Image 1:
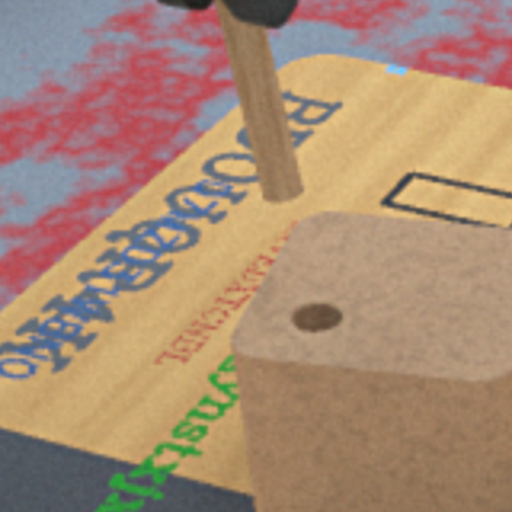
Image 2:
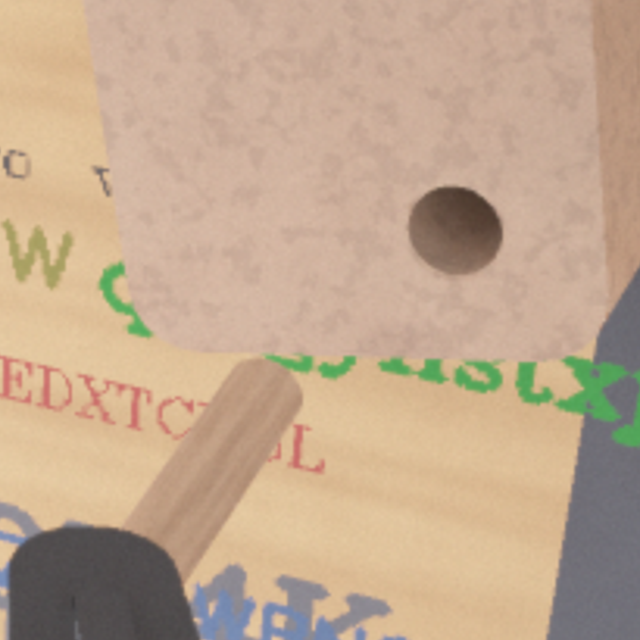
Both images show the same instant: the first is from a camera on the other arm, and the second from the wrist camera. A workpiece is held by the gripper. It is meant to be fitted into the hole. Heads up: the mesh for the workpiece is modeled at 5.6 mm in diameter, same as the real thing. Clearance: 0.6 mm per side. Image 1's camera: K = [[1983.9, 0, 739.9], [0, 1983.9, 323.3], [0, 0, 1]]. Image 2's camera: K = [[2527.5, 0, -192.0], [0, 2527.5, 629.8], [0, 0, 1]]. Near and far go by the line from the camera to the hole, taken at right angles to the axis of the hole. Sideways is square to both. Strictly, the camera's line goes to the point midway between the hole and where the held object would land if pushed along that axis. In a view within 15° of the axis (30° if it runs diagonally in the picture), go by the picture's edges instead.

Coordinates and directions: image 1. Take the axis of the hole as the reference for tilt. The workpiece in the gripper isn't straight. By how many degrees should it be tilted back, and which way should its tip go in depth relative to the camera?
4.8°, tip away from the camera
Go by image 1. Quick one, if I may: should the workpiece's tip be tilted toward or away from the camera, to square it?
Away
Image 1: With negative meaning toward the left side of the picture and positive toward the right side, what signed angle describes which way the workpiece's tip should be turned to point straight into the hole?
-5.8°
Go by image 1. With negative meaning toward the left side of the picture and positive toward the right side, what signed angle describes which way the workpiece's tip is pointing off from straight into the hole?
+5.8°
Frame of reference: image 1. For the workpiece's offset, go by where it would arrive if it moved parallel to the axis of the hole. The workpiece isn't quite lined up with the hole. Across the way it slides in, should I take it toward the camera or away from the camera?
toward
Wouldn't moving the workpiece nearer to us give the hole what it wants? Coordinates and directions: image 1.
Yes
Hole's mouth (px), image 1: (316, 316)
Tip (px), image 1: (283, 193)
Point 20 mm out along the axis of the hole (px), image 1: (302, 191)
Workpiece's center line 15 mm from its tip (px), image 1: (259, 94)
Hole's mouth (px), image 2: (453, 232)
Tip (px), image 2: (265, 391)
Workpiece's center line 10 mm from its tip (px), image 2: (210, 471)
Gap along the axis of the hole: 12.7 mm
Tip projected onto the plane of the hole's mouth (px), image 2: (325, 316)
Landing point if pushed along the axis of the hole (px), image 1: (292, 269)
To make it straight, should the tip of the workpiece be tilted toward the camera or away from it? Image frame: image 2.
The tip should be tilted 7.0° away from the camera.
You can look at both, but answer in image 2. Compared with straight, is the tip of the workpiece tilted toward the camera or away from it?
The tip is tilted 7.0° toward the camera.
